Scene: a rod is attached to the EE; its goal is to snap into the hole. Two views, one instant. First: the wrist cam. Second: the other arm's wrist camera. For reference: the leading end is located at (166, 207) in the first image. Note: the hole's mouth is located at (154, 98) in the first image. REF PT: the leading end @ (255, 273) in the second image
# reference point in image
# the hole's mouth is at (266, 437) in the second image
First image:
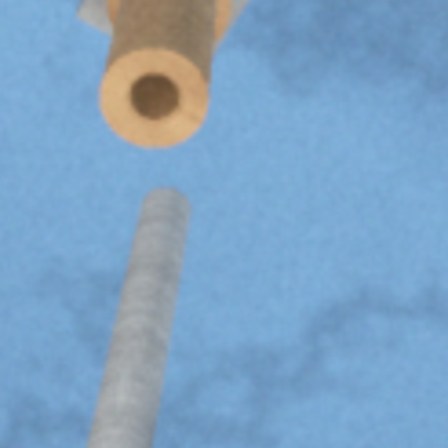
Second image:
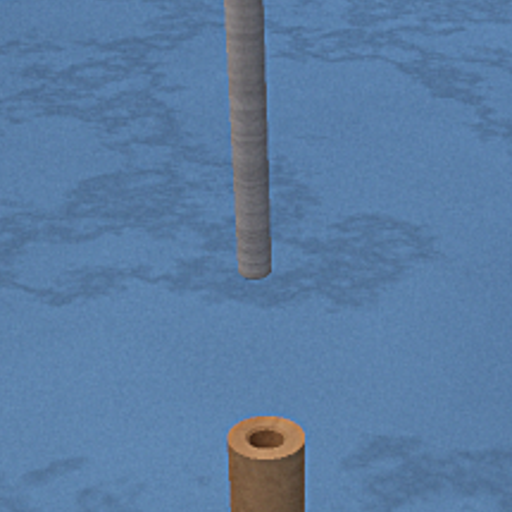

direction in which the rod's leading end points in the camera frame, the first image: [0.09, -0.33, 0.94]
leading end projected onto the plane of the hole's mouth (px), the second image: (258, 427)
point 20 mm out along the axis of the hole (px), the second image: (264, 333)
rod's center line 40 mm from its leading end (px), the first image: (123, 426)
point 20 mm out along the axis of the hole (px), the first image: (142, 174)
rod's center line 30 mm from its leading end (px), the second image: (247, 80)
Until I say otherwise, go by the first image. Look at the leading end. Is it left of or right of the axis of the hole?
right
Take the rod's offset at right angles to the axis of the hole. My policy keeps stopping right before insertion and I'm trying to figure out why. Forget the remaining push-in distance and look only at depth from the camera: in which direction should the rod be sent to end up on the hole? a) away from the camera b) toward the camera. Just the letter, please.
a
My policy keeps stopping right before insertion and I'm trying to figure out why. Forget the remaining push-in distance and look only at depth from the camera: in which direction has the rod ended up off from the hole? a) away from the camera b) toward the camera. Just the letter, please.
b
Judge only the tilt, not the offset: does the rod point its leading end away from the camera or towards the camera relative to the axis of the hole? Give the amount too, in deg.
away, 1°
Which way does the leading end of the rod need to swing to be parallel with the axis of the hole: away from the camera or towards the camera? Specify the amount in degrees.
towards, 1°
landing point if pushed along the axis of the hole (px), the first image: (180, 93)
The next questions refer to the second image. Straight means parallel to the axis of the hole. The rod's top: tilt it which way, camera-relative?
Away from the camera.
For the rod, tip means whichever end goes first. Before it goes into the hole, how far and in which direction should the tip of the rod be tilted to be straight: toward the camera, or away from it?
2° toward the camera
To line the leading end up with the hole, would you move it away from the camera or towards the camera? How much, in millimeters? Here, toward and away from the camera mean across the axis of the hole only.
towards, 3 mm
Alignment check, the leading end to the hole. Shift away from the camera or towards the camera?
towards
